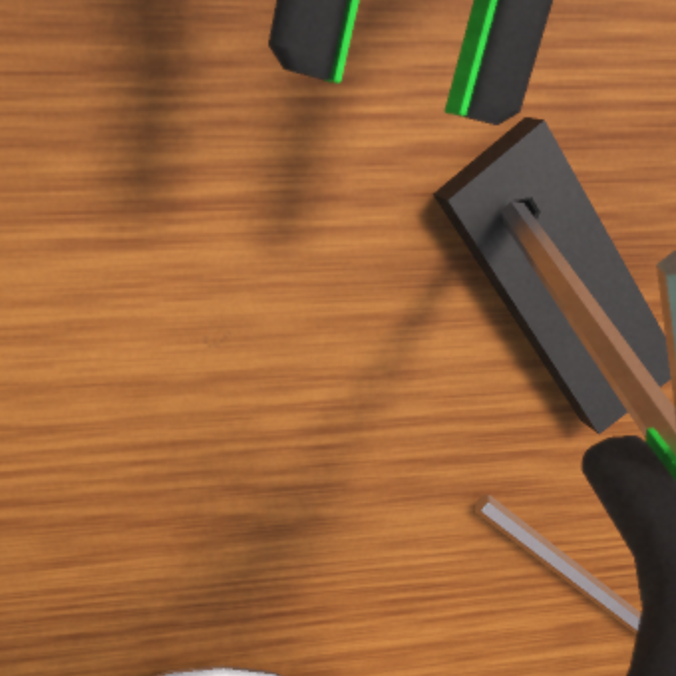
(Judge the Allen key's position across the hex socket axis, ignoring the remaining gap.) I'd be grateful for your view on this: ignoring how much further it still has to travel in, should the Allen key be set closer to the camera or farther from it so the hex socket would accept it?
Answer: farther
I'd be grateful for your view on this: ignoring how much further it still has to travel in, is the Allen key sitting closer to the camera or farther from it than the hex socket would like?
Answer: closer
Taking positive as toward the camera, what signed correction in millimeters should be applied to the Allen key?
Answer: -2 mm
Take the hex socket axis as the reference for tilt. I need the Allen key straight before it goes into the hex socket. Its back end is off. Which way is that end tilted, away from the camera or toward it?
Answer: Toward the camera.
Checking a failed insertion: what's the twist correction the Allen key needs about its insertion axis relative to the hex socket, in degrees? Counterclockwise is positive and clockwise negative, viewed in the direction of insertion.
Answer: 16°
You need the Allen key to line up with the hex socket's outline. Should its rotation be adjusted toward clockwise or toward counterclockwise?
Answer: It should be adjusted toward counterclockwise.
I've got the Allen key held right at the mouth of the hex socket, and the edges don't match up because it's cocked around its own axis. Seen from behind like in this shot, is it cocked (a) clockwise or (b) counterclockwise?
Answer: a
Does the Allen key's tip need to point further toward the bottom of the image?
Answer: Yes
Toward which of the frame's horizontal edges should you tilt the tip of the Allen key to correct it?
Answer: Toward the bottom edge
